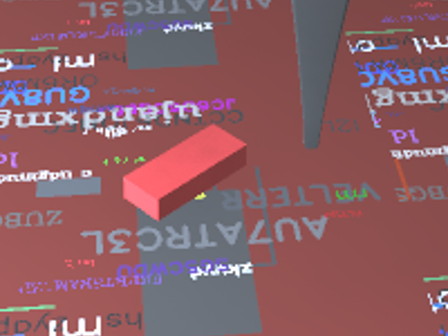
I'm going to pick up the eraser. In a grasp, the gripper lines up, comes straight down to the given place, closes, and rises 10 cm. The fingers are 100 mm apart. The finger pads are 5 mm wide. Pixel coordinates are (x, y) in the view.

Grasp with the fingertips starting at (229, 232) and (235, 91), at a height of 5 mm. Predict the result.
It slips out as the fingers close.
